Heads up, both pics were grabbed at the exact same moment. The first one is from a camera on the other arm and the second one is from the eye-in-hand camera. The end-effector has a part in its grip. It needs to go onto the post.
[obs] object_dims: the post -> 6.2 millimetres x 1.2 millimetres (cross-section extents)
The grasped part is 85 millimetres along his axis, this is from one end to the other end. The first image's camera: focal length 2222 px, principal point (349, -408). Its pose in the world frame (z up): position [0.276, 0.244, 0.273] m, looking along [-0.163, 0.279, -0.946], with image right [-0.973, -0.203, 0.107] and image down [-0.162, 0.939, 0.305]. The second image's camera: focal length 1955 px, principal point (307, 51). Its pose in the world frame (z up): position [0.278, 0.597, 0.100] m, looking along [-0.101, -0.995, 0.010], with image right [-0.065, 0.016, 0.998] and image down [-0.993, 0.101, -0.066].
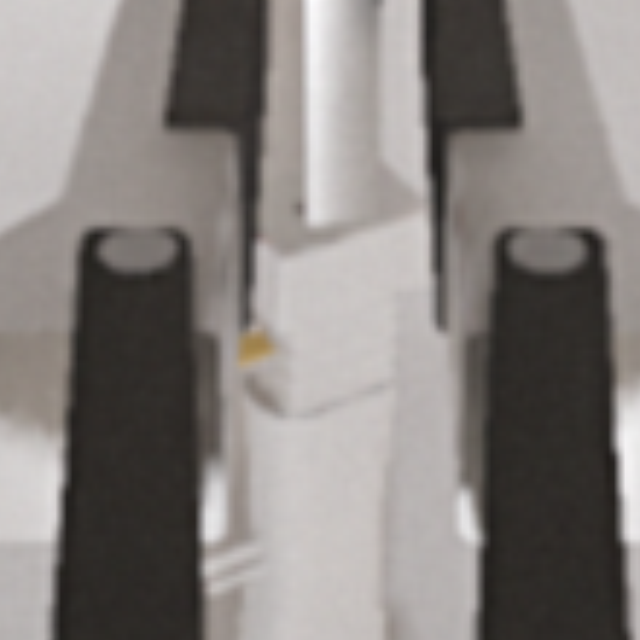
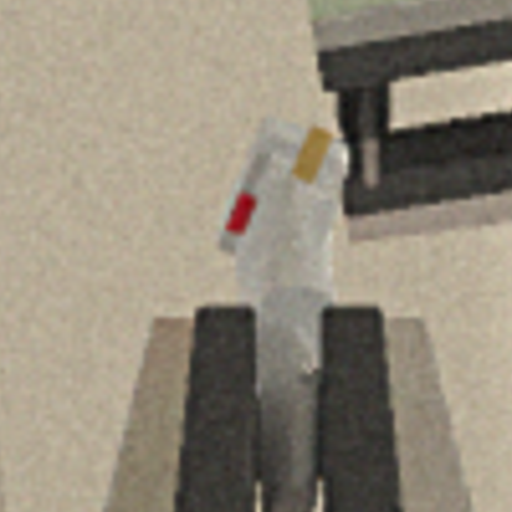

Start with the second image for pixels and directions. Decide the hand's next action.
Roll the part 22.2 deg counterclockwise, as seen from its tail end. Move the part 11 mm right. Then slide it straight on.
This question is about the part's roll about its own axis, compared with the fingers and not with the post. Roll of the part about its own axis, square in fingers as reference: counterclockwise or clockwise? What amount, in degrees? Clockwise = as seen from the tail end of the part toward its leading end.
22.2 deg clockwise
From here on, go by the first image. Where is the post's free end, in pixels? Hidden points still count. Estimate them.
(343, 216)
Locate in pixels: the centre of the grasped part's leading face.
(327, 200)
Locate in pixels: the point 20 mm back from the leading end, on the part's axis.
(320, 384)
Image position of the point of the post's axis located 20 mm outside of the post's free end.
(342, 410)
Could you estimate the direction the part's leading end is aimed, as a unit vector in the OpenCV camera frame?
[0.03, -0.95, -0.31]
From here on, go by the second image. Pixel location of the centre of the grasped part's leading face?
(282, 184)
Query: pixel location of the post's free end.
(370, 163)
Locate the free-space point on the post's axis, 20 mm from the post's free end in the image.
(377, 222)
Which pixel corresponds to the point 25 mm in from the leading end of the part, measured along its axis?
(284, 257)
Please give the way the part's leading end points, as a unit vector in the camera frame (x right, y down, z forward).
[-0.02, -0.27, 0.96]
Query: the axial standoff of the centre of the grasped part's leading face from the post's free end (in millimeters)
6
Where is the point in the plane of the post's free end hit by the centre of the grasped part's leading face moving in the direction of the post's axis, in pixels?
(282, 167)
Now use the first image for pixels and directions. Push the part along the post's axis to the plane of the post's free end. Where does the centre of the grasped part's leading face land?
(327, 142)
